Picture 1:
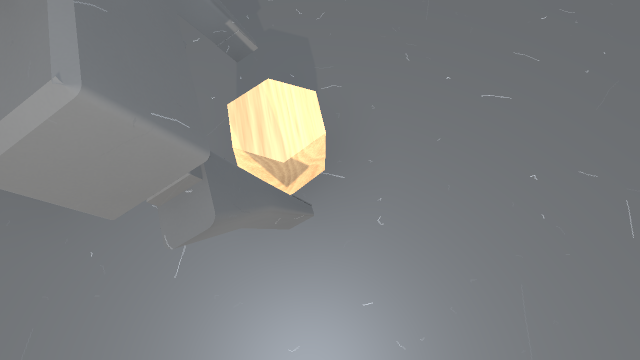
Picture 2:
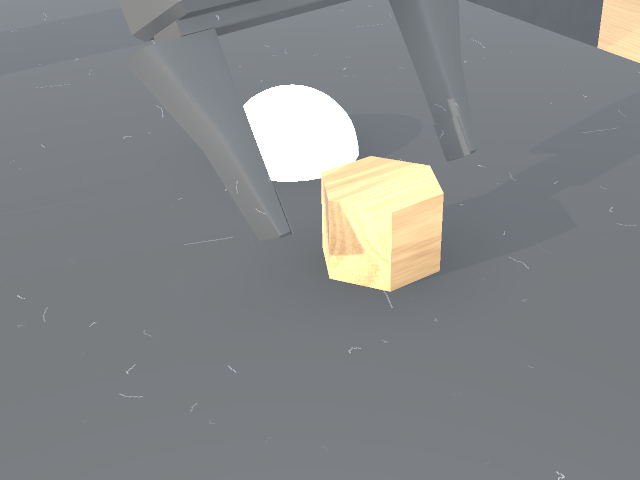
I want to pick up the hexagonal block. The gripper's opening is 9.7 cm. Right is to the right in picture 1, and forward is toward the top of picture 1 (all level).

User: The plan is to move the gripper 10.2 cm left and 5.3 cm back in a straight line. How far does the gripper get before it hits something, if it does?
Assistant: About 7.5 cm
